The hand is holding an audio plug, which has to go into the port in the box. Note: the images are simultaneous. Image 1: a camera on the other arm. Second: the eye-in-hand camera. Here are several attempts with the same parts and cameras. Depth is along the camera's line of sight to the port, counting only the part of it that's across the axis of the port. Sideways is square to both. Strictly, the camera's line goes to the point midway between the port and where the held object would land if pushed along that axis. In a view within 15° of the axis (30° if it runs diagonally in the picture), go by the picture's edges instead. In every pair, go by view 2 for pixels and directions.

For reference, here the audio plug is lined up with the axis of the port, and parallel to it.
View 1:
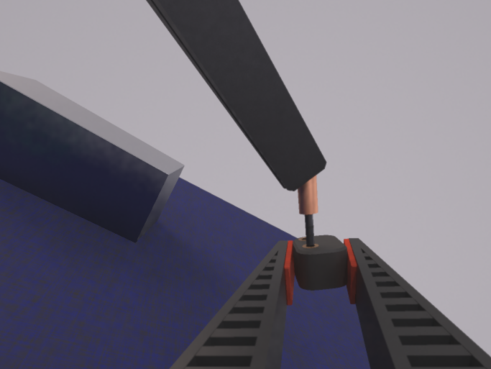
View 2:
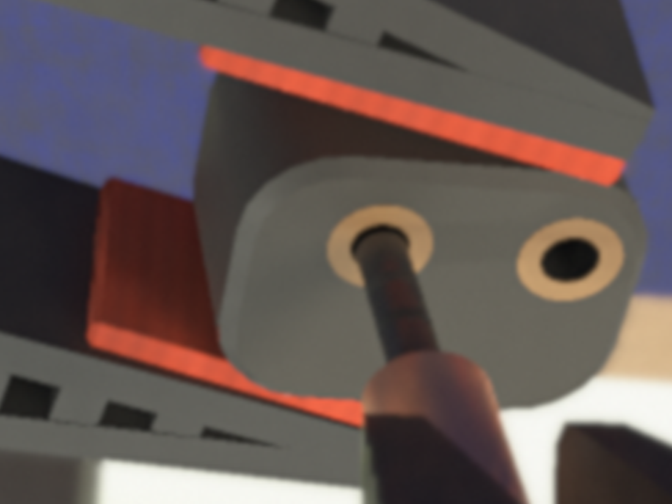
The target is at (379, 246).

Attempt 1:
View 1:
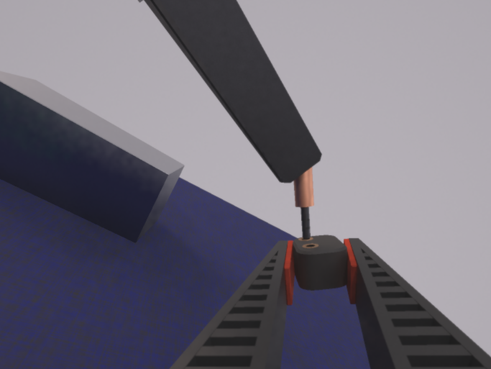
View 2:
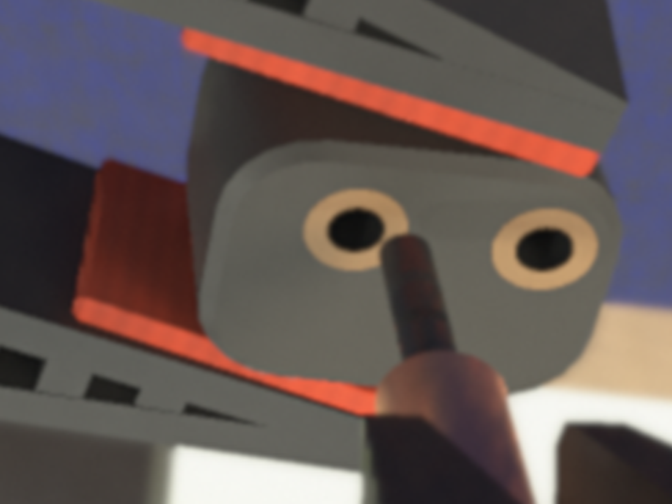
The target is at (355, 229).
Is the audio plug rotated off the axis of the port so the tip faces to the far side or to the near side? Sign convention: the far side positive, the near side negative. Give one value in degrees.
0
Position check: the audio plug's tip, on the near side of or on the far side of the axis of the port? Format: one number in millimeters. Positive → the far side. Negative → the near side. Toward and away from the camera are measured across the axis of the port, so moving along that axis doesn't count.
-0.1
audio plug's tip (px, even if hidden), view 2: (403, 248)

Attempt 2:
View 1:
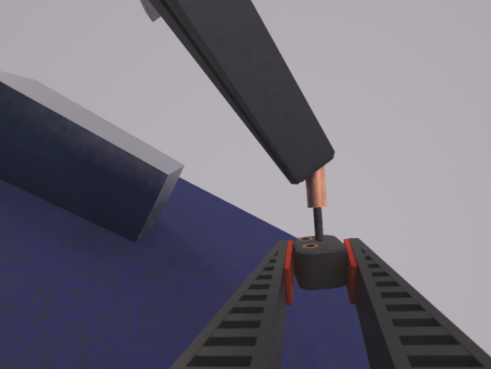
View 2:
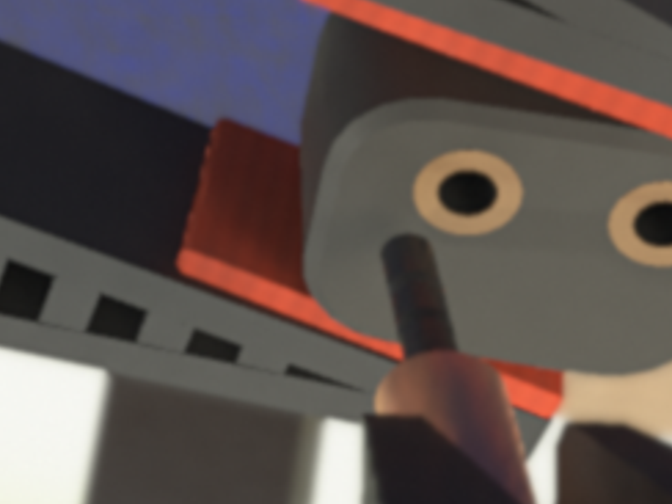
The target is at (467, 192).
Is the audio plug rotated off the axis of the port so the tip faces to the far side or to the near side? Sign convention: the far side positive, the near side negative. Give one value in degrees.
-1
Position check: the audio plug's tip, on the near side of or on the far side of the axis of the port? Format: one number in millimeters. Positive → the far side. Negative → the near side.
2.1
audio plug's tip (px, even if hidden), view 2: (405, 248)

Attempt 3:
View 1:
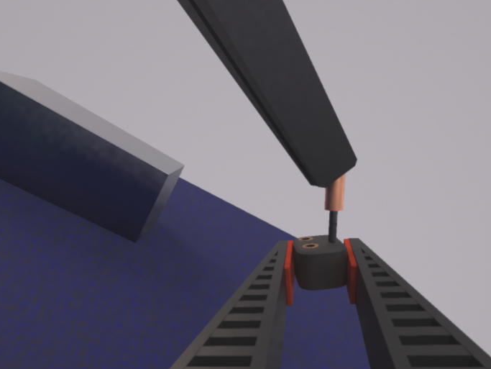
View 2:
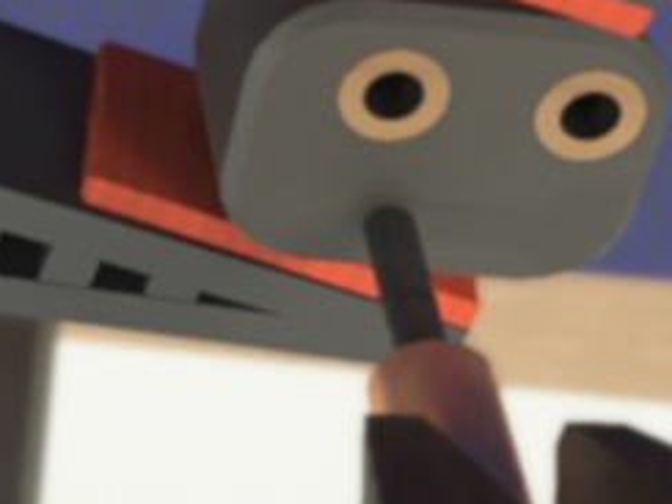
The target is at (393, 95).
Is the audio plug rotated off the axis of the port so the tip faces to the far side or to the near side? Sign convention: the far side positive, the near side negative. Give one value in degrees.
-5
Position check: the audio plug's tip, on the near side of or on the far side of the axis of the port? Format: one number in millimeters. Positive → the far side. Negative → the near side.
9.5
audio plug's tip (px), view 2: (387, 219)

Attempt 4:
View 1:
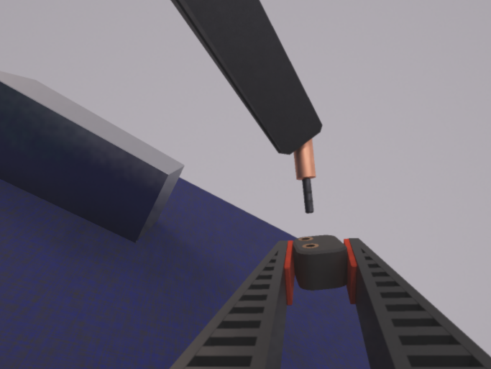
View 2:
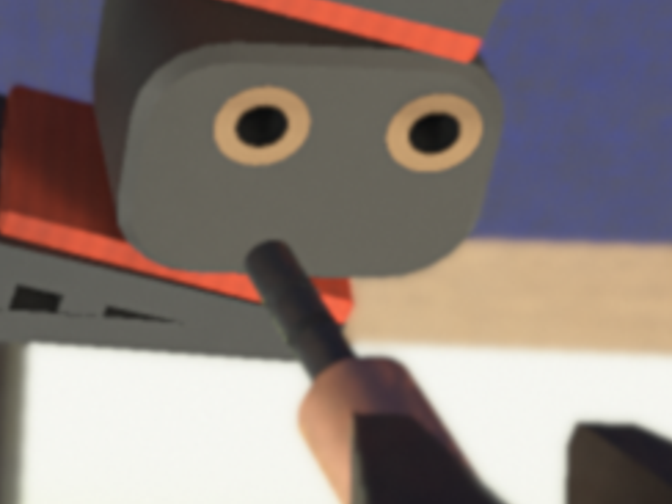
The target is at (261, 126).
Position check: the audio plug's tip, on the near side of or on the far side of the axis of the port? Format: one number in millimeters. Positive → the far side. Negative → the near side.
-1.1
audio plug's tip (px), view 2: (264, 255)

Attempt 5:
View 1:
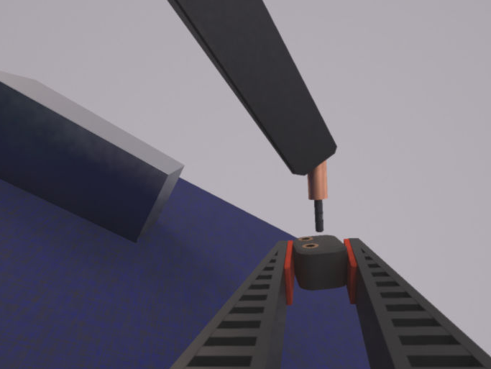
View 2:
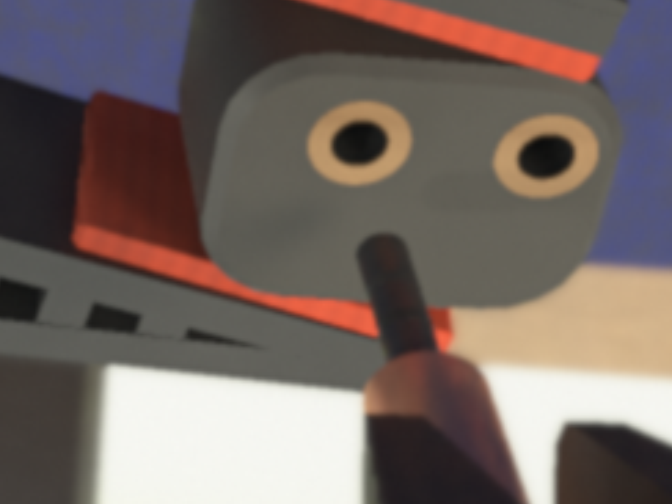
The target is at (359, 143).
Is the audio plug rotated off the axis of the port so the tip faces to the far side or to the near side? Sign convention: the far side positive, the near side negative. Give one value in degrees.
0
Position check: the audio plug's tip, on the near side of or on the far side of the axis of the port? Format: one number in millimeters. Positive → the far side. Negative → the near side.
4.6
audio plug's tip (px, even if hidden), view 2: (380, 247)
